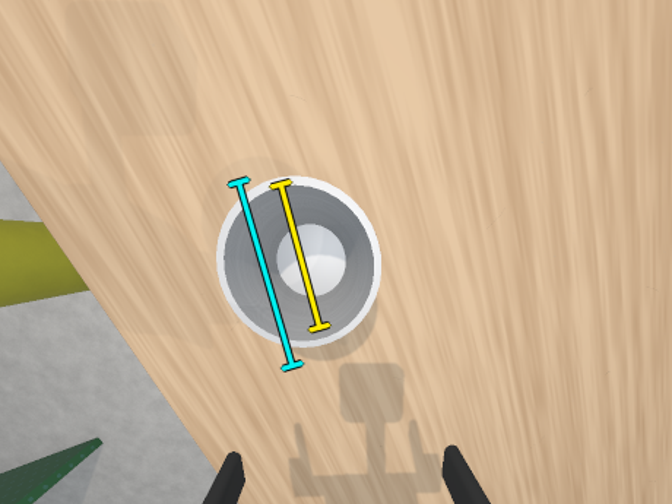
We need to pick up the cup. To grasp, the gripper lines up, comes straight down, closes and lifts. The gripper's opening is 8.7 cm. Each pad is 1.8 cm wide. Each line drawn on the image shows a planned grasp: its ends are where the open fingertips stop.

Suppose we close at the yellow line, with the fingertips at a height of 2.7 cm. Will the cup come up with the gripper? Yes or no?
Yes
